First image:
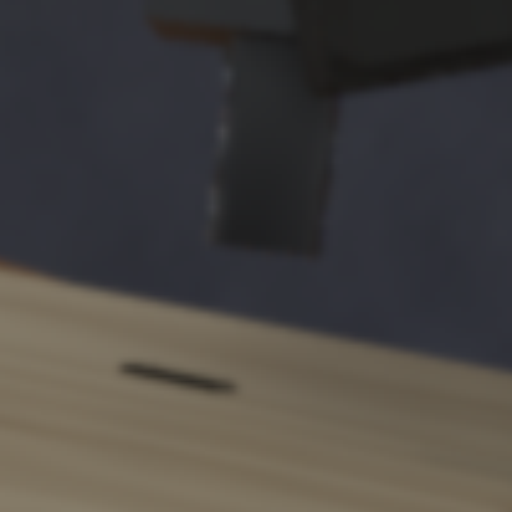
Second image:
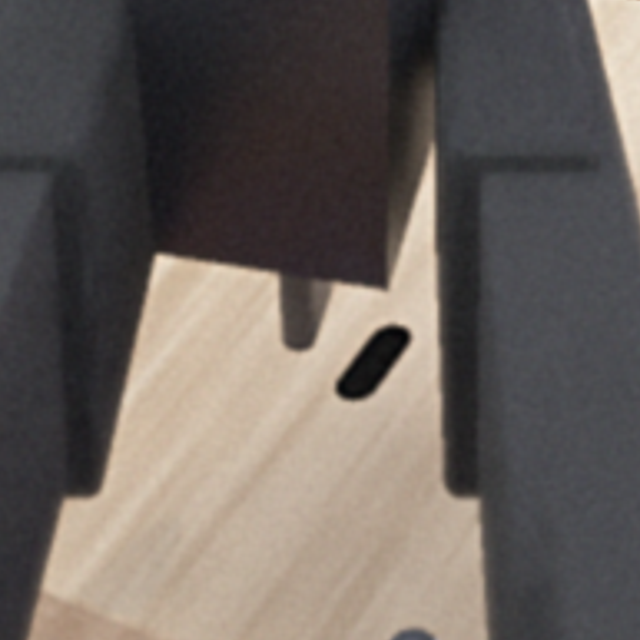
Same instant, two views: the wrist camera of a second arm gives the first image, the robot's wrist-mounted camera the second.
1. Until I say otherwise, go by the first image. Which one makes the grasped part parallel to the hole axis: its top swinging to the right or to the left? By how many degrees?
1° left
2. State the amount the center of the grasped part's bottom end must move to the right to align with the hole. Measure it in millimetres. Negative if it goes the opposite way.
-5
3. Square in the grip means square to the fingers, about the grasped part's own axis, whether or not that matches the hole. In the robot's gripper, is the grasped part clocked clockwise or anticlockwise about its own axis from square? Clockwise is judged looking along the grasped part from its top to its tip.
Clockwise
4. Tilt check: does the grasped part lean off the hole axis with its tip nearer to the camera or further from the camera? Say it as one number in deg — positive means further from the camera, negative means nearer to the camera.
-11
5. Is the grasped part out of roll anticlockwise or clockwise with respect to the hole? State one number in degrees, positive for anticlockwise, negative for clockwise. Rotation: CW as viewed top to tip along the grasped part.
18
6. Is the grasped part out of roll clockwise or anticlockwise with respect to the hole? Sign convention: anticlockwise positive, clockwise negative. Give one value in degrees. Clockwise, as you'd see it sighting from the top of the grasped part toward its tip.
18
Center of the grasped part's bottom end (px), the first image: (263, 251)
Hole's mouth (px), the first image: (177, 378)
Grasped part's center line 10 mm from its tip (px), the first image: (282, 107)
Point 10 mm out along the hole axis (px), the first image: (194, 239)
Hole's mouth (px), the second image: (373, 362)
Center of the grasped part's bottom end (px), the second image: (307, 316)
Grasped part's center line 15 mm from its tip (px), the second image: (301, 175)
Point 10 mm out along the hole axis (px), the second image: (348, 273)
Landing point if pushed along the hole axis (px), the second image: (334, 407)
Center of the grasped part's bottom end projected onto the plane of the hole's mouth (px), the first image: (246, 394)
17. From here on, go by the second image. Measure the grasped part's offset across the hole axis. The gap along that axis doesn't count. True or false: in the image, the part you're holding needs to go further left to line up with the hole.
False
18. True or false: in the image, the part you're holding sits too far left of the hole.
True
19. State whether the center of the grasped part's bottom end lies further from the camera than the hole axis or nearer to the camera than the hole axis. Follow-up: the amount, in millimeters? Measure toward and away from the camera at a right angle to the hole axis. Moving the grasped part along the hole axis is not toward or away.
4 mm nearer
